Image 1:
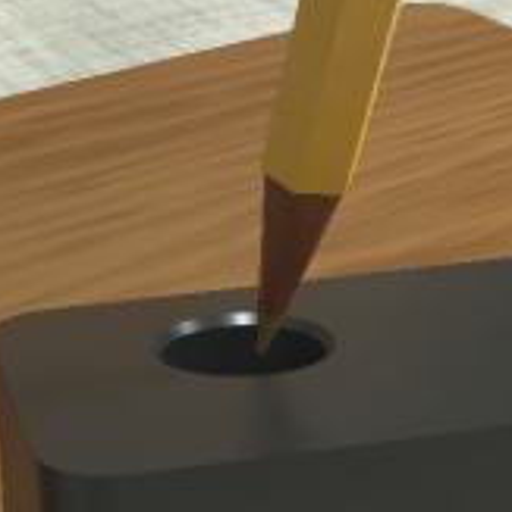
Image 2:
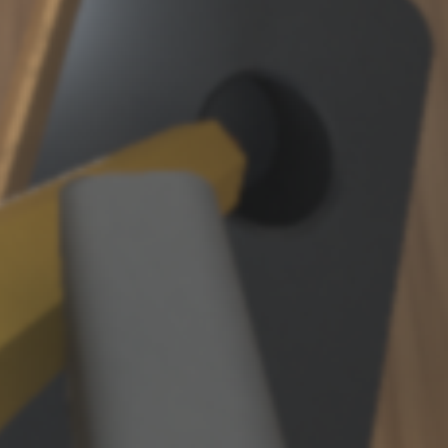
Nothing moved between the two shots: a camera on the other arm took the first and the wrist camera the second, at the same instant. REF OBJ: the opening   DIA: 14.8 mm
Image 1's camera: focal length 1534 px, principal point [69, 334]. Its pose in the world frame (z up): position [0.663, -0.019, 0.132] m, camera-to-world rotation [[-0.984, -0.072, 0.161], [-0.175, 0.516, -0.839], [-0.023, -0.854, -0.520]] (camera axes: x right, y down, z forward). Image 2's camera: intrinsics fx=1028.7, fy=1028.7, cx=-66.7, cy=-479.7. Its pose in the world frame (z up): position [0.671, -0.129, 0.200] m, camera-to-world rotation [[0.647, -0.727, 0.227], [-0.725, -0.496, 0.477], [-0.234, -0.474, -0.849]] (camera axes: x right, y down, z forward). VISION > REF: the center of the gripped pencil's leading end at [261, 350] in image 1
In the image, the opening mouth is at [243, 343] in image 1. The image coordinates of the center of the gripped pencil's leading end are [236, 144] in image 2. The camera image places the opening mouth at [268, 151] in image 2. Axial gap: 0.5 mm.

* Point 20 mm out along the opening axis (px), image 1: [237, 124]
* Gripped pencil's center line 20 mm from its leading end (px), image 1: [310, 157]
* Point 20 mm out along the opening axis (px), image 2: [321, 180]
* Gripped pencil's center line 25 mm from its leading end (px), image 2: [192, 172]
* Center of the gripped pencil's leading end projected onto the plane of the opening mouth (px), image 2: [235, 143]
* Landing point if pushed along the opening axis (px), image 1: [261, 356]

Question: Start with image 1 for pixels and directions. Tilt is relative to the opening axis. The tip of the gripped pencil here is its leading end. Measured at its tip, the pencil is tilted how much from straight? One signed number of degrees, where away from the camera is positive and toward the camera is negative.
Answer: +18°

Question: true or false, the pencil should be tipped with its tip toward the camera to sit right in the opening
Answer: true

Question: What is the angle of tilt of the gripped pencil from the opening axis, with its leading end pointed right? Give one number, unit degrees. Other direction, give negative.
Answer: -12

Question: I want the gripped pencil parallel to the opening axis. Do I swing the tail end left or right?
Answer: Left

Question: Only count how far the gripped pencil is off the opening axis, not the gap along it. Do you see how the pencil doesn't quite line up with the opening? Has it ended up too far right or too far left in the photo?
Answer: It's ended up too far right.

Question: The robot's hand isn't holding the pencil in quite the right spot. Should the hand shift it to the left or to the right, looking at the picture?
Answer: It should shift it to the left.

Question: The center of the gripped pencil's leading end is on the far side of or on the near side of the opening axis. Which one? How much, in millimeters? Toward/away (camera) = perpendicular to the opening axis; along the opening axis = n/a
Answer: 3 mm to the near side
